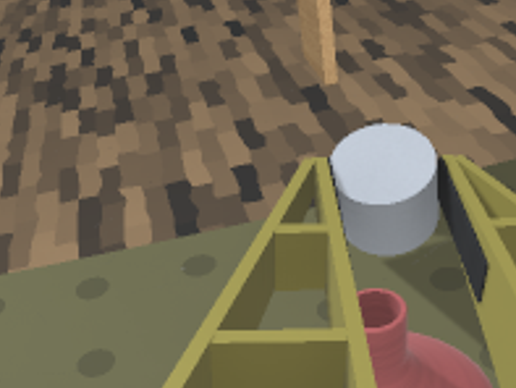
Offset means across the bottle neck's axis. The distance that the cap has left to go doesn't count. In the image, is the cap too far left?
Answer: No
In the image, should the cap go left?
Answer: Yes
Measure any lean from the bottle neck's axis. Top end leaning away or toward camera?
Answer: toward
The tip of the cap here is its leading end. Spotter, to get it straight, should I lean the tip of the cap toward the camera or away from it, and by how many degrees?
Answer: Toward the camera, 17°
